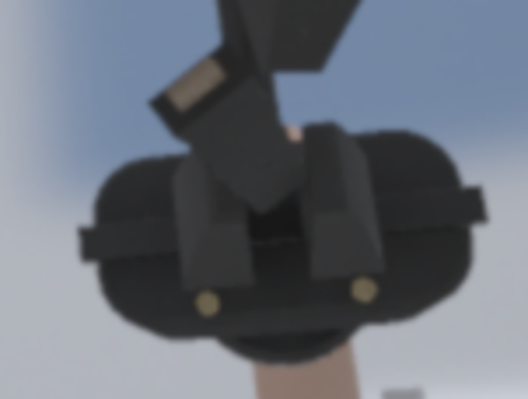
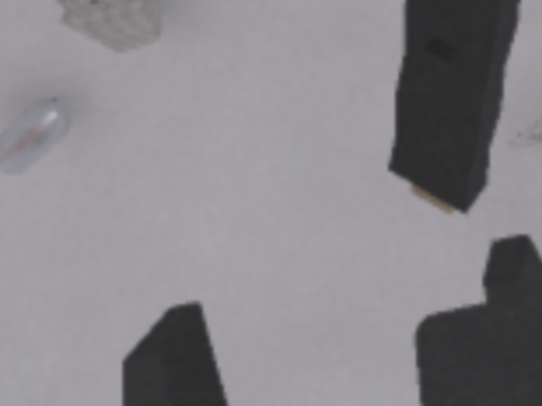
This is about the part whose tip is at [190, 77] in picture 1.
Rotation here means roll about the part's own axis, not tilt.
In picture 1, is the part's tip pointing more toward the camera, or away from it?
toward

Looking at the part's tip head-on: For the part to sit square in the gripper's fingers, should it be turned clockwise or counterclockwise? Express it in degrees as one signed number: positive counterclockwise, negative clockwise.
-30
